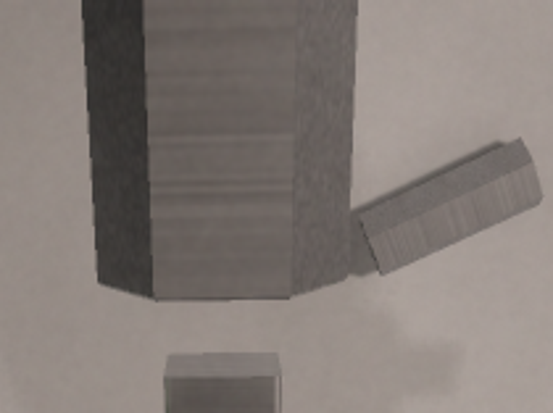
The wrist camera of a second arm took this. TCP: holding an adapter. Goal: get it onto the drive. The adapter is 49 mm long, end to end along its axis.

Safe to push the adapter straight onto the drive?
Yes. It's lined up and straight, so guide it straight on.
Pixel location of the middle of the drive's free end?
[222, 364]
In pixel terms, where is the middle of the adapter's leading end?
[222, 283]
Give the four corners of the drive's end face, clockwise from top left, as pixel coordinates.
[168, 353], [277, 351], [282, 376], [163, 378]
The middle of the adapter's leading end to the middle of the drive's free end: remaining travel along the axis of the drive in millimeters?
6.5 mm
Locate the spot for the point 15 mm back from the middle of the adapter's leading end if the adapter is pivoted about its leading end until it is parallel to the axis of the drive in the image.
[220, 75]
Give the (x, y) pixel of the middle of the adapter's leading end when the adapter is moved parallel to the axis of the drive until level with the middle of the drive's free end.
[222, 364]
